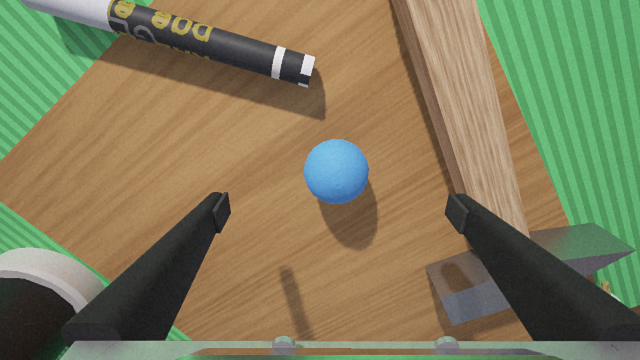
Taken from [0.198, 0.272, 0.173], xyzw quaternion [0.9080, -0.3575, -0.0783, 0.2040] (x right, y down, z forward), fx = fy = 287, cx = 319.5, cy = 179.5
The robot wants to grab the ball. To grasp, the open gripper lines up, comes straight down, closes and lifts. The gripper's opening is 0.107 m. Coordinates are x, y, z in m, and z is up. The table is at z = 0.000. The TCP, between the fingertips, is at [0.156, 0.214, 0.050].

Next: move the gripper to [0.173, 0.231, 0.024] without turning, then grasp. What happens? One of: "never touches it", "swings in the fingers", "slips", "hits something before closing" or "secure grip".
slips

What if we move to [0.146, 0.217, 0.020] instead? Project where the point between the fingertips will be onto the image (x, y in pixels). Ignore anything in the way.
[319, 184]

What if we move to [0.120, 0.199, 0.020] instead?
[308, 227]
